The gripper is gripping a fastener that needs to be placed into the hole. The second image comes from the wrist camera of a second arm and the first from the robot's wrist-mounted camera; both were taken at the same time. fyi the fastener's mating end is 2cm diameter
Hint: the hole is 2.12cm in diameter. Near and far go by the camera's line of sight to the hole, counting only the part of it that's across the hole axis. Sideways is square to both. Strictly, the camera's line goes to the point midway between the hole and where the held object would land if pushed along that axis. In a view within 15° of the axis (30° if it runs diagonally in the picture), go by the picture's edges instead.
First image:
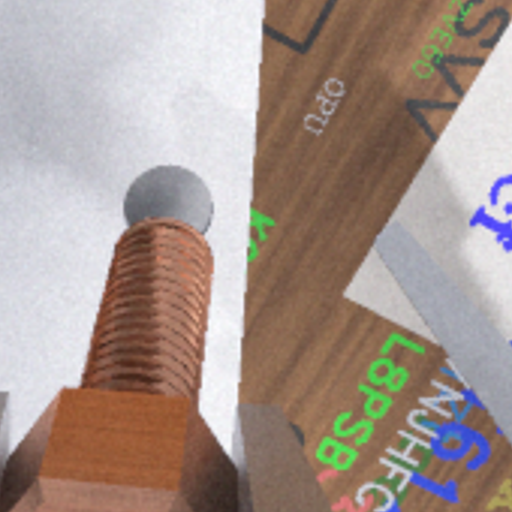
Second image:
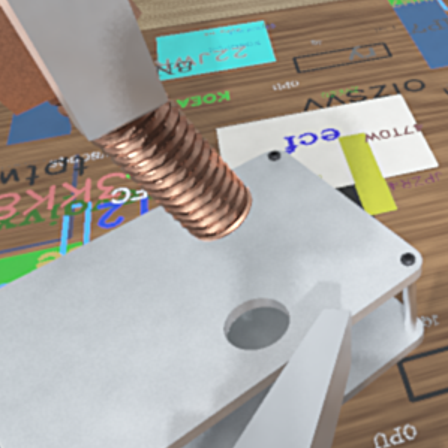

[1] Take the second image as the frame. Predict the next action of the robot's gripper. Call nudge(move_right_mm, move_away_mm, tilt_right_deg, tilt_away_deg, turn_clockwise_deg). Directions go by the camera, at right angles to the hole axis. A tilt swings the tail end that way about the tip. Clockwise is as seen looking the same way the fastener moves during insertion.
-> nudge(-0.5, -2.2, 20, 0, 0)
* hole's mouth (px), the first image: (168, 209)
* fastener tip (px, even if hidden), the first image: (163, 258)
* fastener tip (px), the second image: (221, 212)
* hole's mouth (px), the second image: (256, 323)
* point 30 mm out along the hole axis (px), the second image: (235, 259)
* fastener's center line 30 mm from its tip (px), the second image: (149, 137)
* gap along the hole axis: 46.4 mm
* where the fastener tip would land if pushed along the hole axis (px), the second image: (256, 317)
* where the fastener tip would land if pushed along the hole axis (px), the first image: (160, 204)
